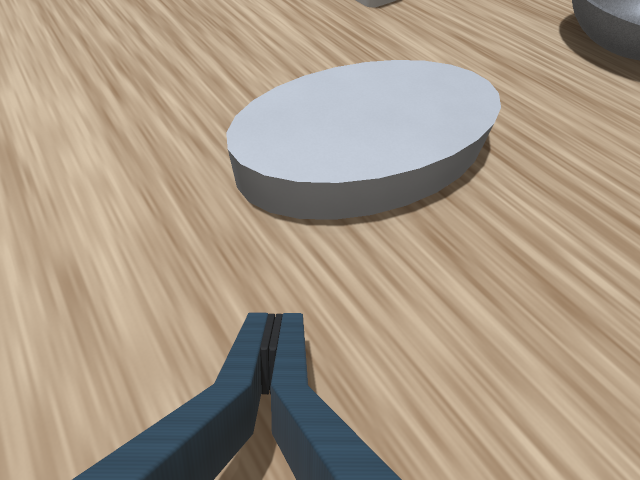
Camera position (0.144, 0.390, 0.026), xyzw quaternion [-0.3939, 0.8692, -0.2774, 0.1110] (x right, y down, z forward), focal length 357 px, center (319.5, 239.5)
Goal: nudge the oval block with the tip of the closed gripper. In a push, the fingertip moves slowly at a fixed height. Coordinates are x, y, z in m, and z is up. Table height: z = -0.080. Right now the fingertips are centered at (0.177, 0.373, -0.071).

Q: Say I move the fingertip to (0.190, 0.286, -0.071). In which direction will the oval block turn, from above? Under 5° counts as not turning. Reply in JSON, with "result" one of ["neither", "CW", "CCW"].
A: {"result": "CCW"}

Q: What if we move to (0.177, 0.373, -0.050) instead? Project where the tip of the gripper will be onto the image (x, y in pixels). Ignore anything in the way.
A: (269, 302)
